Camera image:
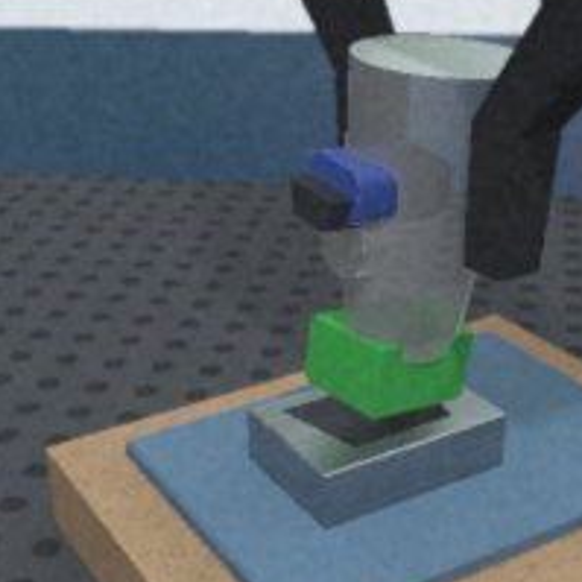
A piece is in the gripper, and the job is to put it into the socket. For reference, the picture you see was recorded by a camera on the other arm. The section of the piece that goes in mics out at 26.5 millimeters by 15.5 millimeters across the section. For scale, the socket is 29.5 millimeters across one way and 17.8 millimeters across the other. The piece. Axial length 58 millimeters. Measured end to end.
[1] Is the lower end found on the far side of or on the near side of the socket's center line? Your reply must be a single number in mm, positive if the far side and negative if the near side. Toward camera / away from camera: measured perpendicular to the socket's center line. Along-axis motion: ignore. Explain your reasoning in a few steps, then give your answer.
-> Lower end at (391, 388), socket at (375, 409)
Gap along the axis ≈ 6.4 mm
Pushed straight in, it lands at (390, 420)
Its miss has a component of 10.2 px to the near side
Scale that way ≈ 2.82 px/mm
Offset = 10.2 / 2.82 = 3.6 mm
Final answer: -3.6

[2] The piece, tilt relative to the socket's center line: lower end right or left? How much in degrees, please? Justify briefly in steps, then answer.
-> Lower end at (391, 388)
50 mm back along its center line: (434, 106)
If it were straight, that would be at (399, 104)
The difference has a component of 35.8 px right
At about 6.55 px/mm, that's 35.8 / 6.55 = 5.5 mm
Its top leans asin(5.5 / 50) = 6° that way, so its lower end points left
Final answer: 6 degrees left

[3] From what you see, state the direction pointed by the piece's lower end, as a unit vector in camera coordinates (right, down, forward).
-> [-0.08, 0.87, 0.48]

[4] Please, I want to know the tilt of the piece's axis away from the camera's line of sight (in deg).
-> 61

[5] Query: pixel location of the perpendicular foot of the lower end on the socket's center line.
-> (376, 378)
